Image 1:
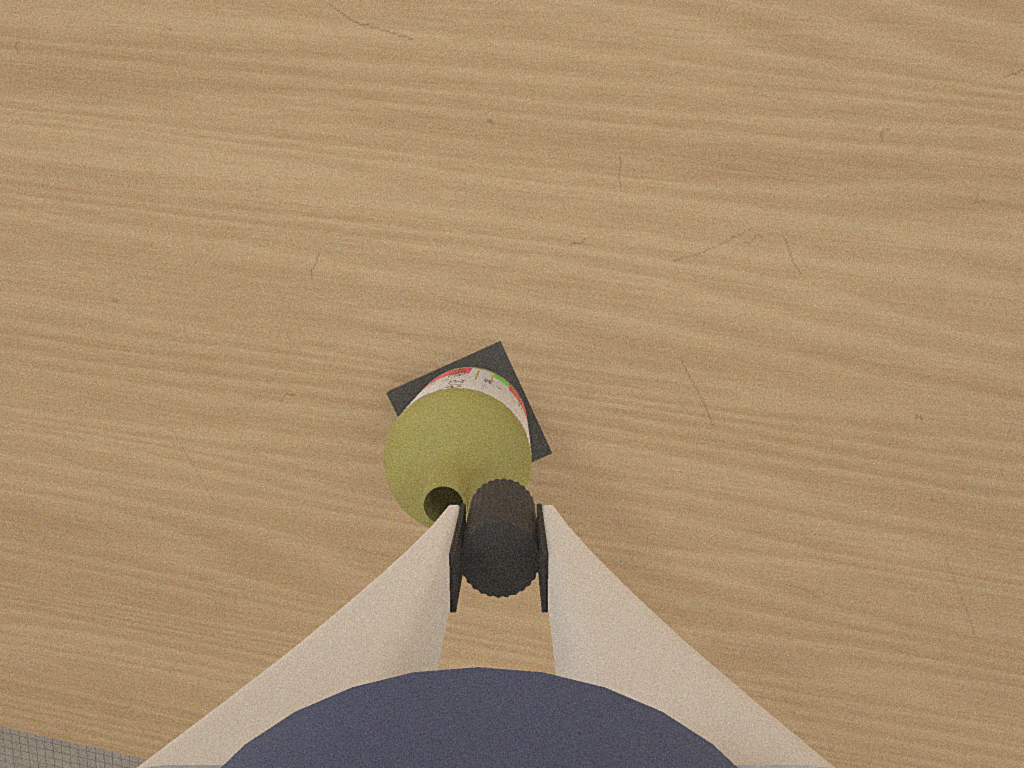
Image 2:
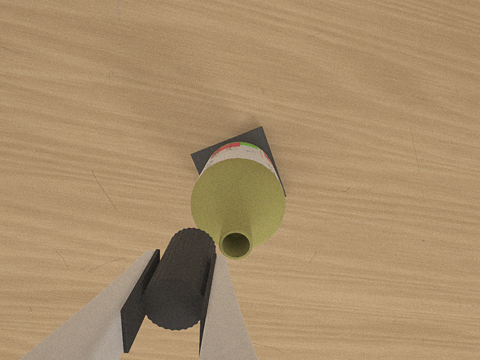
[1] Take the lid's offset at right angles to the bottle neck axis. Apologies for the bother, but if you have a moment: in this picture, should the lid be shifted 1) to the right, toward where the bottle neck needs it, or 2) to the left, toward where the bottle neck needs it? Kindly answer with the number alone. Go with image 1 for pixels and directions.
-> 2

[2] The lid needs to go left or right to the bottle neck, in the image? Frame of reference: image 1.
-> Left

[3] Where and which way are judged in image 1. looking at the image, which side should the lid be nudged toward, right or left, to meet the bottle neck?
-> left

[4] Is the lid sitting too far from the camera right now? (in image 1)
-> No

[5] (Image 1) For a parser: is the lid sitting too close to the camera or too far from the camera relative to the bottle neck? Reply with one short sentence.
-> It is too close to the camera.

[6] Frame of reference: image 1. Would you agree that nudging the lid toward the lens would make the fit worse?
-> Yes
